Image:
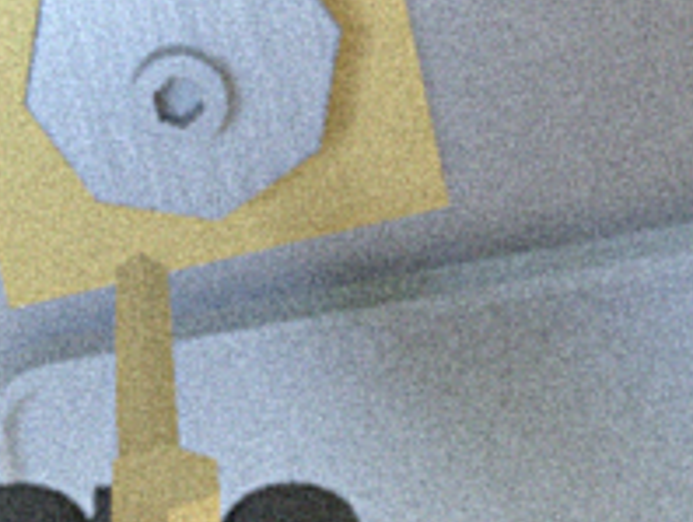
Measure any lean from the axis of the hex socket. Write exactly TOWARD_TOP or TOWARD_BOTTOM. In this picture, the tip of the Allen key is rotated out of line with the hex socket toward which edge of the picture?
TOWARD_TOP

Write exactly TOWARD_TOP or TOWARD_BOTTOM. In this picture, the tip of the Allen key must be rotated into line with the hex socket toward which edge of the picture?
TOWARD_BOTTOM

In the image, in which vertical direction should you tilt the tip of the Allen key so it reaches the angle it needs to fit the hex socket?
Down

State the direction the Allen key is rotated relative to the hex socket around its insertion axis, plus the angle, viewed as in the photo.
clockwise, 13°

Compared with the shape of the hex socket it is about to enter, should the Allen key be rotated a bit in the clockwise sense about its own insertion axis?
No

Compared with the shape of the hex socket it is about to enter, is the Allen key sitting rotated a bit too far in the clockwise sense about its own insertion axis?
Yes

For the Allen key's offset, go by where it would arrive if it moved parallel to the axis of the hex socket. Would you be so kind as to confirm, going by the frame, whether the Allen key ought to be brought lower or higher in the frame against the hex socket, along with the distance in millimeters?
Higher, 6.4 mm

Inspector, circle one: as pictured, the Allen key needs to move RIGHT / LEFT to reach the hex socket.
Right
